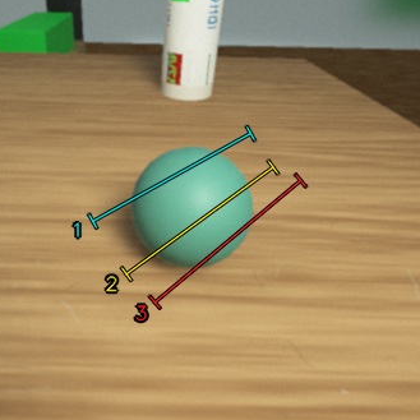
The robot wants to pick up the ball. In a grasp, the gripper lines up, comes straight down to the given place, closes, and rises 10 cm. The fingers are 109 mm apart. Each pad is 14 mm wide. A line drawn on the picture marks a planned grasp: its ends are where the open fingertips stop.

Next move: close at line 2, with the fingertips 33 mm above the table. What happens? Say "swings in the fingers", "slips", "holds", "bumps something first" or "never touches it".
holds
